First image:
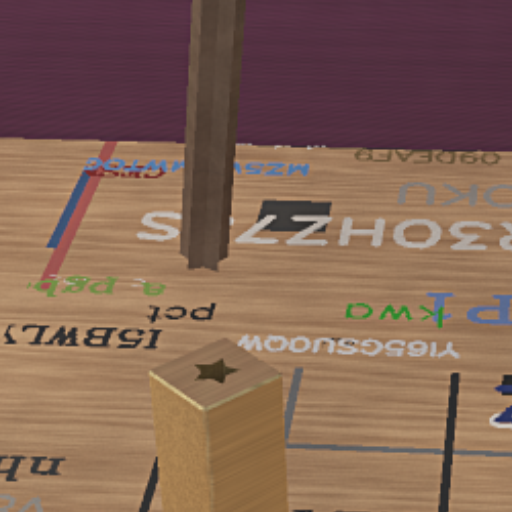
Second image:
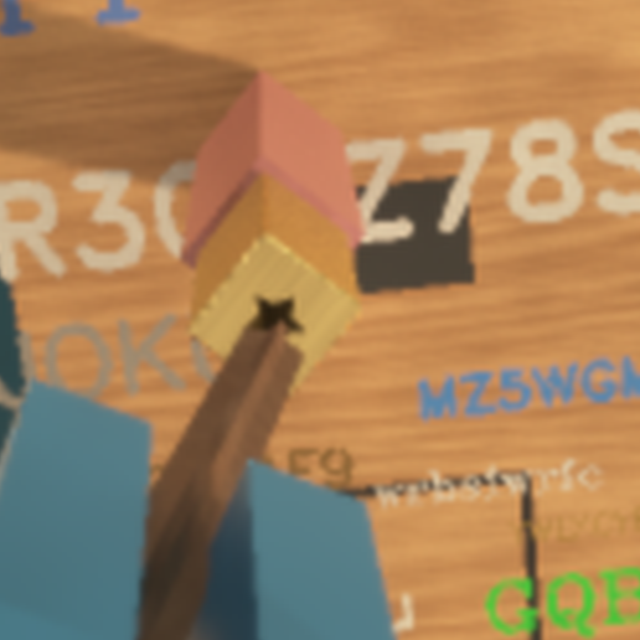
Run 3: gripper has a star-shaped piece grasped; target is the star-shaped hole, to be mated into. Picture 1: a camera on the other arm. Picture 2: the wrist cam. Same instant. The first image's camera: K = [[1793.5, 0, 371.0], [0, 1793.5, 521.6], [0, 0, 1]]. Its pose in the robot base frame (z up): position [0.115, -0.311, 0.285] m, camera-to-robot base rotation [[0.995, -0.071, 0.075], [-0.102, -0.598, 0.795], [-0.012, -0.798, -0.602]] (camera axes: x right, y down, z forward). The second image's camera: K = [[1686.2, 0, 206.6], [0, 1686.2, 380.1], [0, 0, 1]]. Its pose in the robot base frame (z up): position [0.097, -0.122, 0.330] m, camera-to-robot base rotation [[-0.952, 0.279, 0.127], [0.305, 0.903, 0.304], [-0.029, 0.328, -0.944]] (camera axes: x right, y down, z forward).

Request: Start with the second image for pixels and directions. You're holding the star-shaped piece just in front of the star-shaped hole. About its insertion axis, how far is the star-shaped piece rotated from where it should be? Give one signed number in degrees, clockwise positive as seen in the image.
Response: -15°
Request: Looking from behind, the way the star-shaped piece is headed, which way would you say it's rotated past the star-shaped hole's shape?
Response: Counterclockwise.
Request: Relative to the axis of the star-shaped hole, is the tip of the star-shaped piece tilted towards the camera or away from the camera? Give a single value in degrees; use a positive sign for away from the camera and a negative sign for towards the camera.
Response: 3
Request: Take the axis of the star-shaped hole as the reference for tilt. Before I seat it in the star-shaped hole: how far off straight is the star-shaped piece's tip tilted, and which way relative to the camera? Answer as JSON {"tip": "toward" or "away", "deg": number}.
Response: {"tip": "away", "deg": 3}
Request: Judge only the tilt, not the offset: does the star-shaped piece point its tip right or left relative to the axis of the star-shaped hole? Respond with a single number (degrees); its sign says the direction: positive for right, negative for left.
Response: 8
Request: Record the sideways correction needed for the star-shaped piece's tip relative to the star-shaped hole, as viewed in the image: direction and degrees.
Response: Left, 8°
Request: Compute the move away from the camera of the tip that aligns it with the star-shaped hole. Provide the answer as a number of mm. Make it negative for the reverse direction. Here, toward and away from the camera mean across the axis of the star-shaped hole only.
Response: 3.5
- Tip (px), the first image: [203, 259]
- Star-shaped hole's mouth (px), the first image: [215, 371]
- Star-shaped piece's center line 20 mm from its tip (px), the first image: [210, 143]
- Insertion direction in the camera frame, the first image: [0.01, 0.80, 0.60]
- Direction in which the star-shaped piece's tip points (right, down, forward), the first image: [-0.11, 0.75, 0.65]
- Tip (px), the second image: [270, 349]
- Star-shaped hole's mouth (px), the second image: [274, 320]
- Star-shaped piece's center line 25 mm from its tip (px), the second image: [237, 417]
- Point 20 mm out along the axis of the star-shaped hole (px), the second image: [276, 372]
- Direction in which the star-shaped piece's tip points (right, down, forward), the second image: [0.16, -0.28, 0.95]
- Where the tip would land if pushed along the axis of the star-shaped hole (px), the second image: [269, 293]
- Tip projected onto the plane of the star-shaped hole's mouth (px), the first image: [213, 383]
